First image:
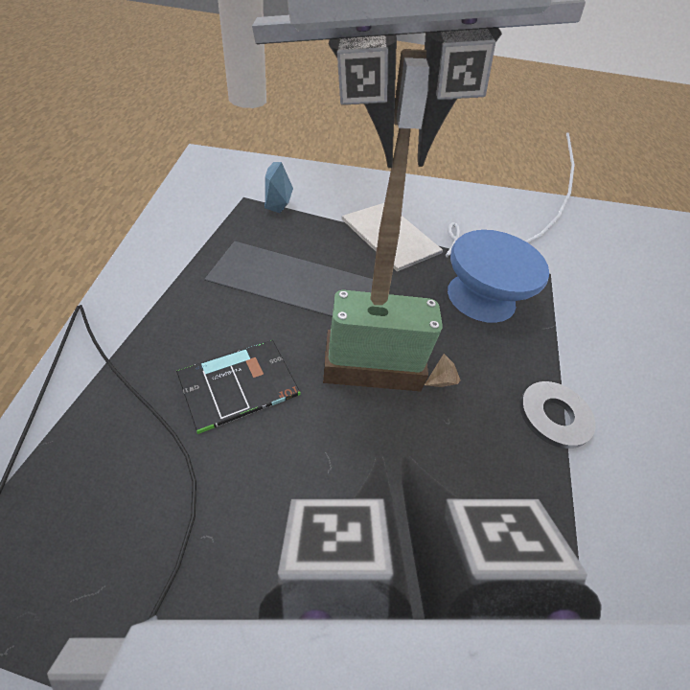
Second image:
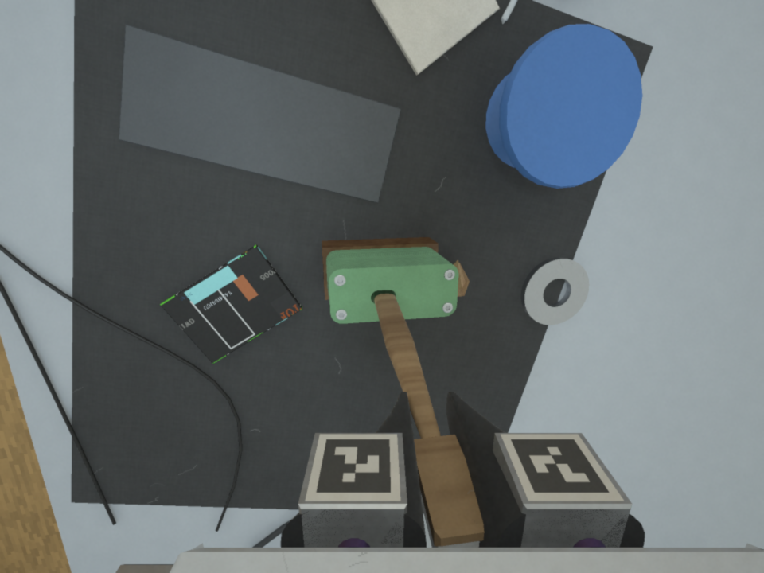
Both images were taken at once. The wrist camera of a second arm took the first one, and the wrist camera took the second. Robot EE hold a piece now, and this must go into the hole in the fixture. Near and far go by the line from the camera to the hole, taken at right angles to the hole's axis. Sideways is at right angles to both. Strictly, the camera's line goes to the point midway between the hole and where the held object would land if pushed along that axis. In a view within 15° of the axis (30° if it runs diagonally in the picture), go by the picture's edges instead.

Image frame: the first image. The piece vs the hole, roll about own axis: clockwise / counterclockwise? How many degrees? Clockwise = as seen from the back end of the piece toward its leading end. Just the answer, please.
Counterclockwise, 3 degrees

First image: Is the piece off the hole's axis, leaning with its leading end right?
Yes

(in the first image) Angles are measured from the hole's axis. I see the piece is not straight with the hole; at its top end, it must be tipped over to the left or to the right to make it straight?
It must be tipped to the right.

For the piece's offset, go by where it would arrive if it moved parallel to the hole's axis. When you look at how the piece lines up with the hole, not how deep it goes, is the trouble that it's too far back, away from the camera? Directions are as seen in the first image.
Yes

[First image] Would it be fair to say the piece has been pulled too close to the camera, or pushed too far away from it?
pushed
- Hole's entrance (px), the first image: (378, 311)
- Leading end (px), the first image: (378, 303)
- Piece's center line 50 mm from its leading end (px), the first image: (388, 236)
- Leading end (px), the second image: (384, 296)
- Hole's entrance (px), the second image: (383, 297)
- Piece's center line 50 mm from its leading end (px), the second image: (398, 340)
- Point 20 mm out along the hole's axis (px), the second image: (390, 311)
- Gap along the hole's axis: 4.7 mm
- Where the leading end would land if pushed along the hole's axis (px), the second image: (382, 293)
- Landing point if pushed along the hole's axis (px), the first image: (377, 308)

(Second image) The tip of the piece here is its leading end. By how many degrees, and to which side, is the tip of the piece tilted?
3° to the right

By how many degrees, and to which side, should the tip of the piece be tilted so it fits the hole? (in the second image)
3° to the left
